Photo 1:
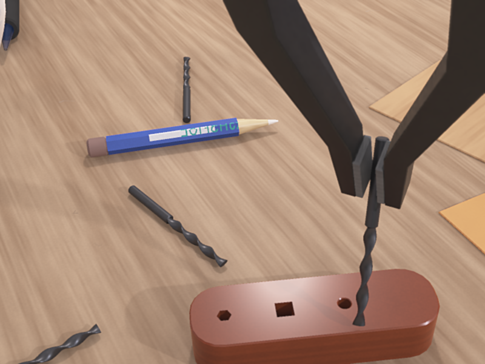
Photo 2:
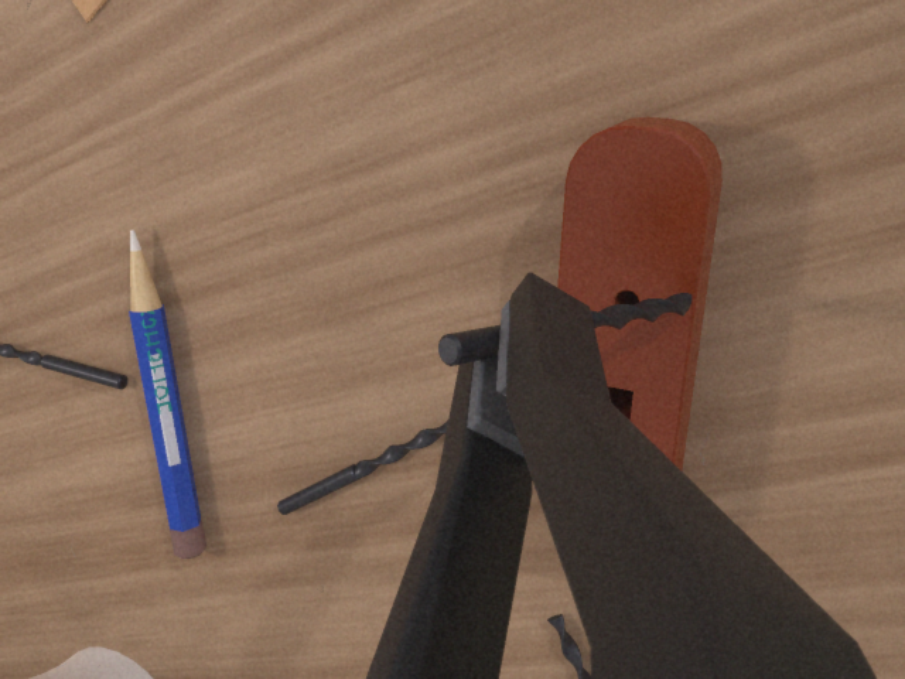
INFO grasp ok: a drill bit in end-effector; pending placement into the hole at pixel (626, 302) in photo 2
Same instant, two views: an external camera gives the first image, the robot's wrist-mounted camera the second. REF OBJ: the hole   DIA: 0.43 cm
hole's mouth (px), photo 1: [344, 303]
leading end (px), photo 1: [358, 324]
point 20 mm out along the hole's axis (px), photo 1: [348, 259]
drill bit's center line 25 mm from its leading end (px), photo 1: [368, 249]
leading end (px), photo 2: [686, 303]
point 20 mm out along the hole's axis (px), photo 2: [598, 339]
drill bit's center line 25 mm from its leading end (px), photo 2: [603, 319]
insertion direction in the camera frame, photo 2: [0.38, -0.32, 0.87]
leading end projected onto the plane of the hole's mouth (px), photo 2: [687, 300]
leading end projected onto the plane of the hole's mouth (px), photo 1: [358, 328]
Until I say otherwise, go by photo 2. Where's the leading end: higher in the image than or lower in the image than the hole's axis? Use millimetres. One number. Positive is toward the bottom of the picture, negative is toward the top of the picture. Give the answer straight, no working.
-1.6
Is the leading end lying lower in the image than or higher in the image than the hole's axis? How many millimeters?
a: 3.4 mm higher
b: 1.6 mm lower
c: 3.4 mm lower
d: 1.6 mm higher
d
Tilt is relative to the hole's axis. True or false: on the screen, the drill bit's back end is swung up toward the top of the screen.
True
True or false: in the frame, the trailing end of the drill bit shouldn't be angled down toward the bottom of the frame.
False
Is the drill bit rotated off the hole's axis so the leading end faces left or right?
right
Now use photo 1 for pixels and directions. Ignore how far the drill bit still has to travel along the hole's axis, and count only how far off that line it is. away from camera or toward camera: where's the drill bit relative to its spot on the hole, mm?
toward camera, 9.2 mm
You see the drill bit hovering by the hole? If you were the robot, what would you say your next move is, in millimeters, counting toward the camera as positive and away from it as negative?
-9.2 mm
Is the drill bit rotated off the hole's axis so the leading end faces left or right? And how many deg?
0.7° left
